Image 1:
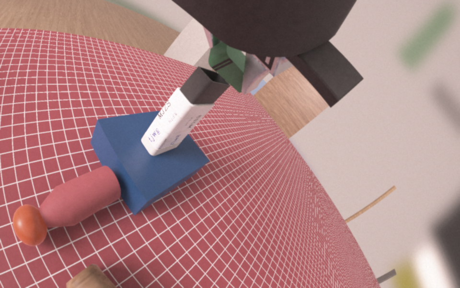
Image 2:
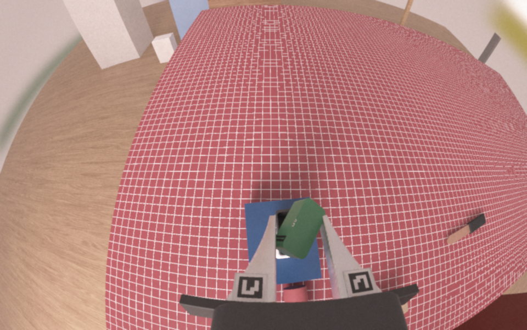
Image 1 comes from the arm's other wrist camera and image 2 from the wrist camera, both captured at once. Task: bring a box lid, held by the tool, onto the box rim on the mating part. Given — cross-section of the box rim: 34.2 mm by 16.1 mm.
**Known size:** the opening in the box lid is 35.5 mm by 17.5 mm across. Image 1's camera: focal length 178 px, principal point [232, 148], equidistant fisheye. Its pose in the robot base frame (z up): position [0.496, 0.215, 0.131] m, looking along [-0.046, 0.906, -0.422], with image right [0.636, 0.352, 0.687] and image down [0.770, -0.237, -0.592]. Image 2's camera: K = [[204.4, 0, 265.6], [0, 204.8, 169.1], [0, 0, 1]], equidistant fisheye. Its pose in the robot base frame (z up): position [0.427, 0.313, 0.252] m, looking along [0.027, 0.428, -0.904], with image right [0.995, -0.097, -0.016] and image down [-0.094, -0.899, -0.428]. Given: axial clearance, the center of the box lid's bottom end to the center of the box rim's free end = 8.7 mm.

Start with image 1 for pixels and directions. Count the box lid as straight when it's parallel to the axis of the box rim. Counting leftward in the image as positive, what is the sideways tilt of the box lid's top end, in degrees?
-18°
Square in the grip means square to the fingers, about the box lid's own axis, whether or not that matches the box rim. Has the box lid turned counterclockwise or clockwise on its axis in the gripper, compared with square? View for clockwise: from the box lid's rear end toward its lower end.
clockwise
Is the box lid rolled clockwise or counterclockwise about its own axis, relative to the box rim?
clockwise
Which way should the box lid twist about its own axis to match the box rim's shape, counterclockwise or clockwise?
counterclockwise
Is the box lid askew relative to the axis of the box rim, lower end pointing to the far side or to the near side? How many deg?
20° to the far side
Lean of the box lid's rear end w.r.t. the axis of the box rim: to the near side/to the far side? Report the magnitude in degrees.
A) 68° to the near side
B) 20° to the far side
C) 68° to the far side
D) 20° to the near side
D
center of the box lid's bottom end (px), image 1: [226, 70]
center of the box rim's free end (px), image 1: [215, 76]
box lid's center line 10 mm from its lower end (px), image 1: [238, 65]
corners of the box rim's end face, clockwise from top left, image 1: [196, 65], [218, 72], [231, 86], [211, 81]
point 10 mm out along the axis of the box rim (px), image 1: [225, 66]
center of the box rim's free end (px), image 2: [288, 231]
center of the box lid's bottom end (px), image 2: [294, 228]
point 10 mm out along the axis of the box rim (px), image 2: [290, 229]
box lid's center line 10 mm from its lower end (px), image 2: [302, 228]
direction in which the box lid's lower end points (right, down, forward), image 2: [-0.41, 0.27, 0.87]
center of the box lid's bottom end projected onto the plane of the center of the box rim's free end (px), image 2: [292, 230]
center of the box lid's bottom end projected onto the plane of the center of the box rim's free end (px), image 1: [218, 79]
